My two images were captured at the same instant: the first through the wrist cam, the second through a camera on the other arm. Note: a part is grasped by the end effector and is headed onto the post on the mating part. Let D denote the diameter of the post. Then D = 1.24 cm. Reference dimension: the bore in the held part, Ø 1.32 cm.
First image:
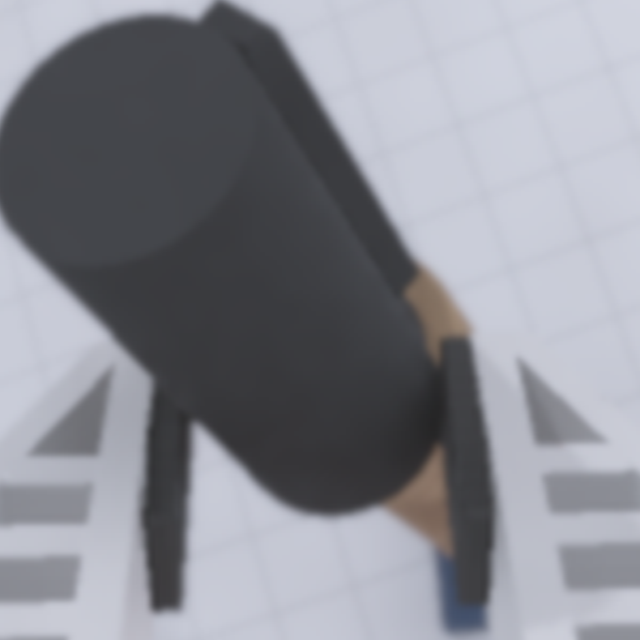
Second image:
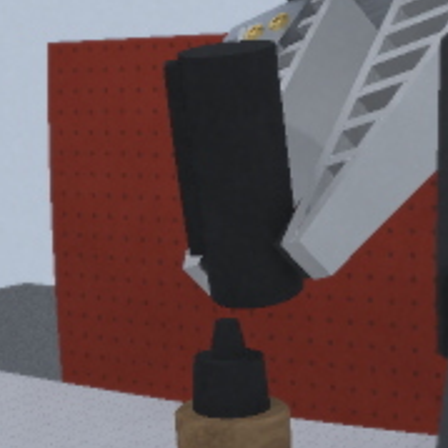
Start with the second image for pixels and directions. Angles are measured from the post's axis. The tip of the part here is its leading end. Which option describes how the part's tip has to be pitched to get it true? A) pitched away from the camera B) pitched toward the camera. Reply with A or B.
B

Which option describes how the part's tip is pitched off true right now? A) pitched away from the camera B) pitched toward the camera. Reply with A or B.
A

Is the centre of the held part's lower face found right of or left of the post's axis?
right

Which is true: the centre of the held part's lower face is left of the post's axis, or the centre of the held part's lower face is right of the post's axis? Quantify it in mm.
5 mm right

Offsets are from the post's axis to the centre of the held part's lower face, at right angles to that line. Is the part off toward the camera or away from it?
away

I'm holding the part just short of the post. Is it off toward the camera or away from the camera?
It's off away from the camera.

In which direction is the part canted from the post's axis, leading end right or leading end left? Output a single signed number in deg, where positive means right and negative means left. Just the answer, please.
6

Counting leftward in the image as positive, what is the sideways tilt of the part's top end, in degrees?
6°

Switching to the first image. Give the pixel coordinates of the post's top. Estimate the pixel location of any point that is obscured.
(308, 304)

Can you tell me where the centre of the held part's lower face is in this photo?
(342, 416)

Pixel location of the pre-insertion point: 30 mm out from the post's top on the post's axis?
(183, 175)

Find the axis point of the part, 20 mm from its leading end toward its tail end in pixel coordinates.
(246, 295)

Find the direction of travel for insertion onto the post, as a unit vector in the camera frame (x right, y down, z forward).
[0.24, 0.21, 0.95]

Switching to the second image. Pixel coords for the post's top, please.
(226, 320)

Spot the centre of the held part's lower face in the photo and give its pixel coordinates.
(257, 291)

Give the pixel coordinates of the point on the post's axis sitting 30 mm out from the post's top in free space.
(219, 126)

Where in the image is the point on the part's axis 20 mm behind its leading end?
(241, 173)

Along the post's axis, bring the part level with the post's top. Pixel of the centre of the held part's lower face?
(258, 309)

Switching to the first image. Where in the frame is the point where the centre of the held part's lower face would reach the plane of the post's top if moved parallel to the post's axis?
(351, 423)

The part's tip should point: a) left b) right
a

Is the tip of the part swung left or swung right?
It's swung right.

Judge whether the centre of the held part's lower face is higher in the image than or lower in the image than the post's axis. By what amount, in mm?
9 mm lower

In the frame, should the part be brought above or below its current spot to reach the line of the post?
Above
